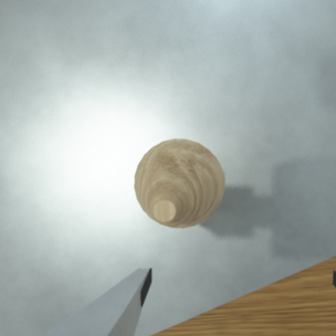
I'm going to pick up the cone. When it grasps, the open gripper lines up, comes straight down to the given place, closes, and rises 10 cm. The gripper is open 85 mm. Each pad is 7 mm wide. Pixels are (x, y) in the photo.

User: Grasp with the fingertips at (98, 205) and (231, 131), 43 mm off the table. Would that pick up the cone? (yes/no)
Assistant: no
